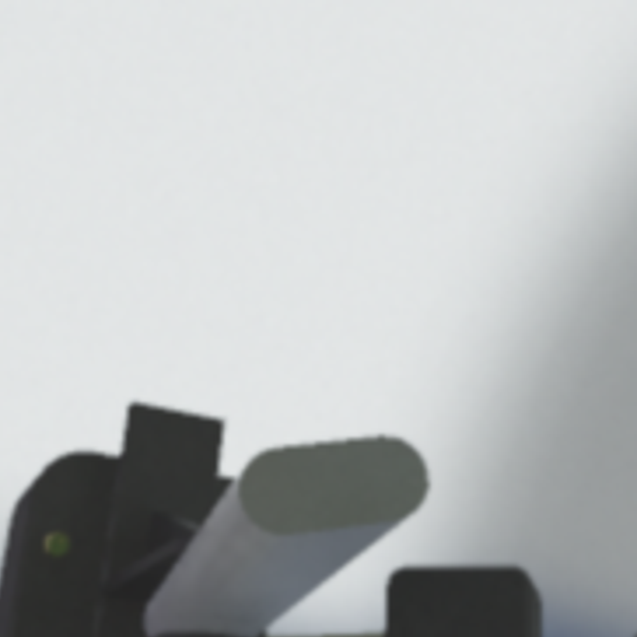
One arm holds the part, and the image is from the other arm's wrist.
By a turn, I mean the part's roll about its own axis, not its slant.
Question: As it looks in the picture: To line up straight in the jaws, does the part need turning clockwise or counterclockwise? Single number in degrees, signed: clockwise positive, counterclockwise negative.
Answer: +15.5

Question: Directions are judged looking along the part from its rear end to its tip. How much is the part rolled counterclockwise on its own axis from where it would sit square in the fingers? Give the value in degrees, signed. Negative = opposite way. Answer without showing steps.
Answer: -15.5

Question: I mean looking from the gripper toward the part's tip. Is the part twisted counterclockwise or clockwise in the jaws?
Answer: Clockwise

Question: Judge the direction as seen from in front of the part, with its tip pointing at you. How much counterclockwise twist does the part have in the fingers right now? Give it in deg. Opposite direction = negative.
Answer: +15.5
